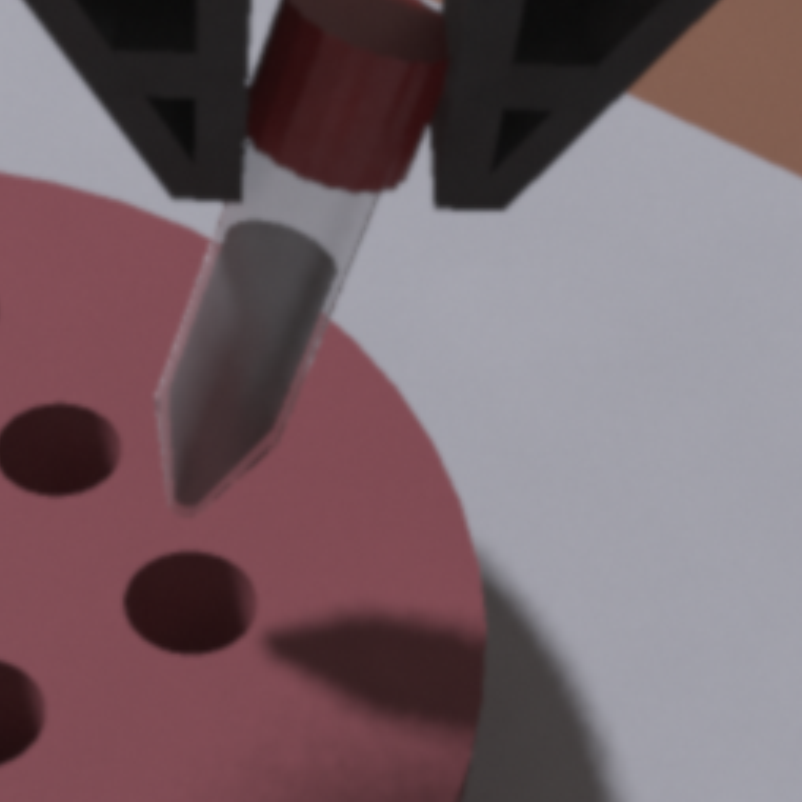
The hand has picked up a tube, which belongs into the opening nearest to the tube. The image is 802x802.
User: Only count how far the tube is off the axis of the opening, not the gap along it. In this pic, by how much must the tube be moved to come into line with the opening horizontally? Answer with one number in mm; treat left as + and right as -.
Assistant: -0.7 mm
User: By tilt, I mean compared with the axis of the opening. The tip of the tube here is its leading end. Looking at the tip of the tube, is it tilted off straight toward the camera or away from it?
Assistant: Toward
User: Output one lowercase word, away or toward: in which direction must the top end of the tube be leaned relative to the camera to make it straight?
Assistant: toward
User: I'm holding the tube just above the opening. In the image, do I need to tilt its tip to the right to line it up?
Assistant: Yes
